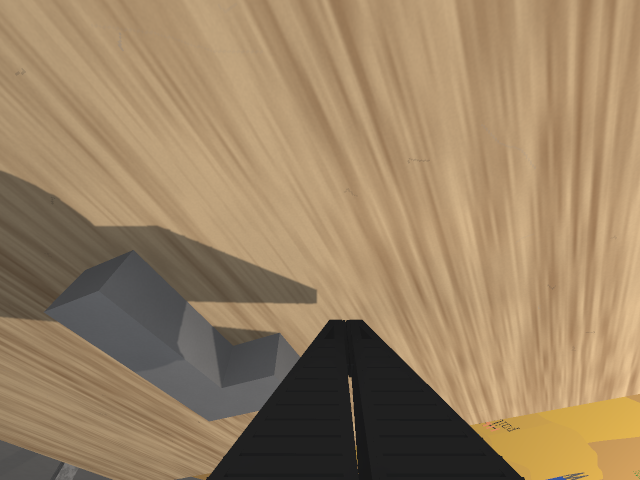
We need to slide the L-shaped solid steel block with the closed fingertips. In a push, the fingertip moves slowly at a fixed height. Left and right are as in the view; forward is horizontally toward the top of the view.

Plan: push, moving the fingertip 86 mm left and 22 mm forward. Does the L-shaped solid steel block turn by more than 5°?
Yes
